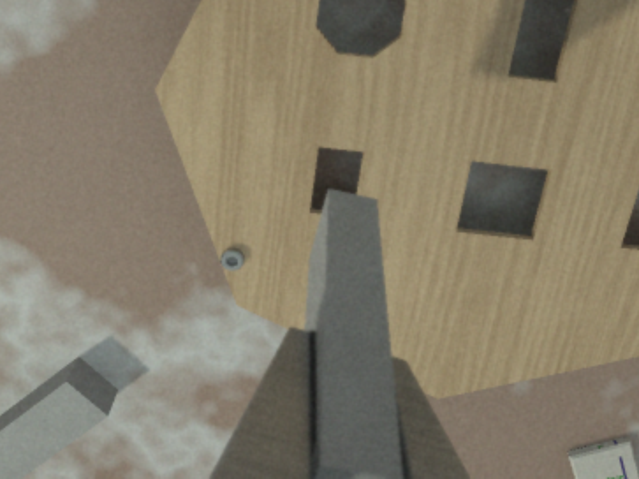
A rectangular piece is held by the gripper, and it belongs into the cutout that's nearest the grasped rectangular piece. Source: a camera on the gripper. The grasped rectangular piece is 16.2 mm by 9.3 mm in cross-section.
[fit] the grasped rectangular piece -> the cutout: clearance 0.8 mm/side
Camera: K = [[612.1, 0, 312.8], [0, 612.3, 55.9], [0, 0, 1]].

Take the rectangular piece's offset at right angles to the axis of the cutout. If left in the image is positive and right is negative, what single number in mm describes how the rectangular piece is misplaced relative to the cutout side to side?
-0.7 mm

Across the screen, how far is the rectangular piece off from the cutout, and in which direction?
0.7 mm to the right

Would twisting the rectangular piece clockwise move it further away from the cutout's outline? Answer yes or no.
Yes

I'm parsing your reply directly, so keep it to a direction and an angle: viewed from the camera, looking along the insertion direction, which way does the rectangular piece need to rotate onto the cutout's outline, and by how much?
counterclockwise 6°

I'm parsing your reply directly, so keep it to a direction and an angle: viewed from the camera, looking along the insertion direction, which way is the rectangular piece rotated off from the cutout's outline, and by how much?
clockwise 6°

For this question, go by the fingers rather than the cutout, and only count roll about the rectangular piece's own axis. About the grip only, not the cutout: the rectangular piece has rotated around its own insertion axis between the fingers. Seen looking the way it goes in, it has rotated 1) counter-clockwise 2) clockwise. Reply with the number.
1

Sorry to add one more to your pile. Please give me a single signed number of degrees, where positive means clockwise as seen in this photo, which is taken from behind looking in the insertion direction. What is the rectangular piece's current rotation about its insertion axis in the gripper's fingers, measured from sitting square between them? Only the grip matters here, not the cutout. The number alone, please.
-7

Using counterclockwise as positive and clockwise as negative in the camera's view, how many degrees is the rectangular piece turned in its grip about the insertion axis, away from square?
+7°

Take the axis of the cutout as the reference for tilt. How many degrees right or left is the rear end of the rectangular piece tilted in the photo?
2° left.

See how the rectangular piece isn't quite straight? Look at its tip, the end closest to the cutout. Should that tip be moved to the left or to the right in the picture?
Left

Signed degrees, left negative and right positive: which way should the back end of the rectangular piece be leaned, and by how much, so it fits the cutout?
+2°

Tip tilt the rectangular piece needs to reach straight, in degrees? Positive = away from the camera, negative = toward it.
+5°

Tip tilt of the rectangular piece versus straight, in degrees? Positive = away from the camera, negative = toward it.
-5°

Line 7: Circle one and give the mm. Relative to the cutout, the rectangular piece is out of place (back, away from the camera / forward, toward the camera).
Forward, toward the camera, 7.2 mm

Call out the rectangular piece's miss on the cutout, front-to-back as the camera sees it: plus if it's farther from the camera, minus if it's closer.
-7.2 mm

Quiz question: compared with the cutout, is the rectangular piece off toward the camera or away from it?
Toward it
